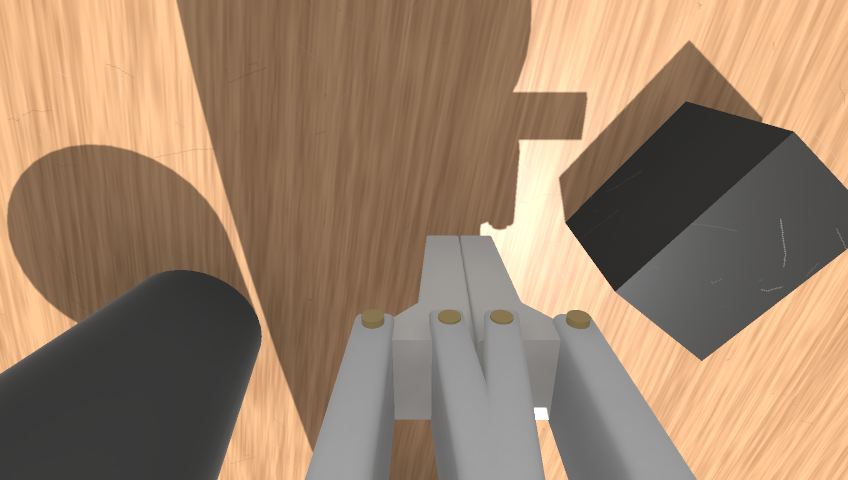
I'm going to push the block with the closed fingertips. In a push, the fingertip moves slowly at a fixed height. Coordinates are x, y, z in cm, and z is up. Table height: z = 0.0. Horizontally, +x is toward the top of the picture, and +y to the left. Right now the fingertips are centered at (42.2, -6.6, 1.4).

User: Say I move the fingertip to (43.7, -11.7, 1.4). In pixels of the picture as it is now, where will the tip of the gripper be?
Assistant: (638, 221)

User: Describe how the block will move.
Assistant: It slides along with almost no turn.
